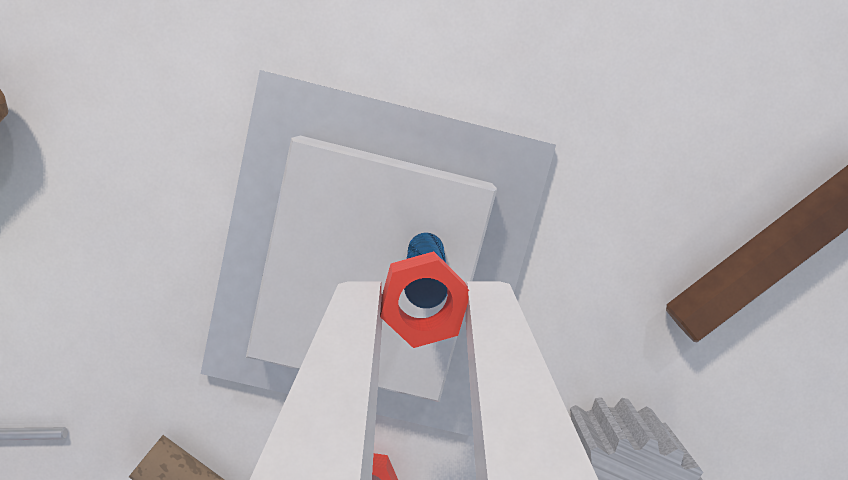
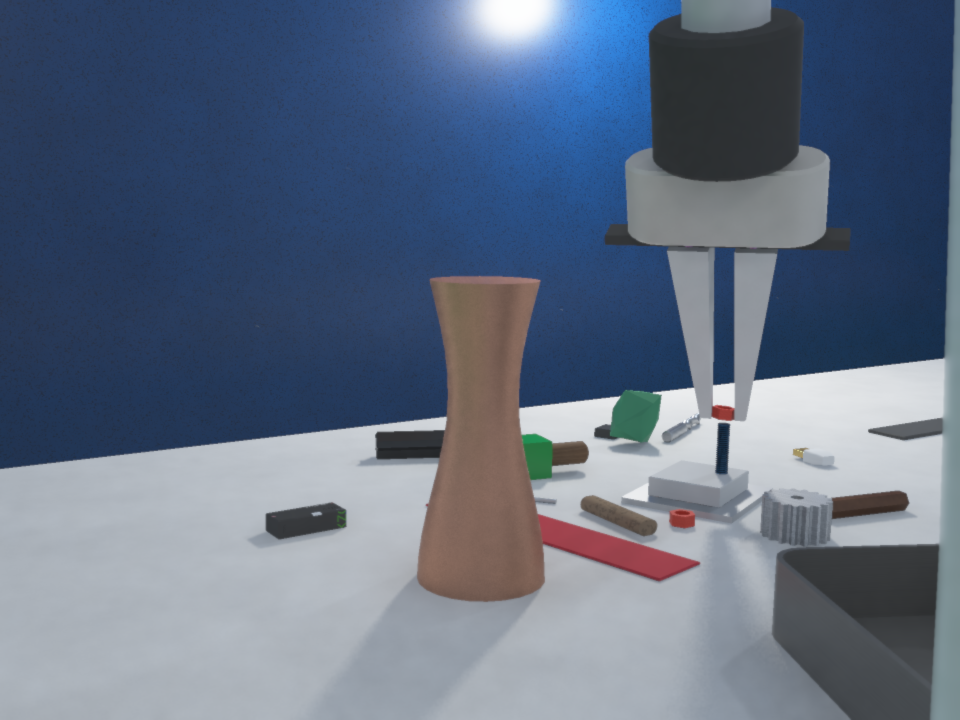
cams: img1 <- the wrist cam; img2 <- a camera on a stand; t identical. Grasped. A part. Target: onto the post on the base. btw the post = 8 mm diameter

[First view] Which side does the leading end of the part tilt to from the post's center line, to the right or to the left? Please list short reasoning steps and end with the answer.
Leading end at x=421, y=293
10 mm back along its center line: x=427, y=310
If it were straight, that would be at x=421, y=311
The difference has a component of 6.2 px to the right
At about 6.56 px/mm, that's 6.2 / 6.56 = 0.9 mm
Its back end leans asin(0.9 / 10) = 5° that way, so its leading end points to the left
So: Left
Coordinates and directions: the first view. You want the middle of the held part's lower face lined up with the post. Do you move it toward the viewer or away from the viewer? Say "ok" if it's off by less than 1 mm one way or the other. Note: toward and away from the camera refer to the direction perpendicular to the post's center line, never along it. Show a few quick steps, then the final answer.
The first view: leading end at x=421, y=293, post at x=426, y=287
The second view: leading end at x=722, y=418, post at x=723, y=423
Let g be the gap along the axis, d the offset away from the first view's camera, and s the offset to the right in the first view
s ≈ -0.8 mm
In the first view it looks 0.9 mm out along the axis: 0.26 g + 0.96 d + 0.01 s = 0.9
In the second view it looks 3.2 mm out along the axis: 0.98 g - 0.2 d - 0.02 s = 3.2
Solving: g = 3.3 mm, d = 0.1 mm
So: ok
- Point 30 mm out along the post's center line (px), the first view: x=427, y=349
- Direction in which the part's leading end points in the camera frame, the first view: [-0.09, -0.19, 0.98]
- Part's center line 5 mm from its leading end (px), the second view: x=724, y=410
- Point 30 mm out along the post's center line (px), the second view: x=726, y=375
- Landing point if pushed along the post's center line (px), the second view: x=722, y=423
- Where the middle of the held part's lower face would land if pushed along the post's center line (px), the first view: x=421, y=288
